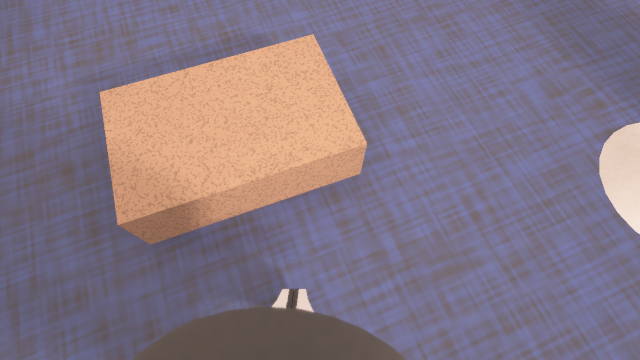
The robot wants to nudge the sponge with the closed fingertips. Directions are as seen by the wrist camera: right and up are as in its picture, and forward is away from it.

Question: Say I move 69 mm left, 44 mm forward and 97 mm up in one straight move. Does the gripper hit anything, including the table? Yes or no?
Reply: Yes

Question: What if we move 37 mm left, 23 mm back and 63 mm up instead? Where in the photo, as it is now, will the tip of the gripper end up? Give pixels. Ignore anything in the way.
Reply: [178, 138]
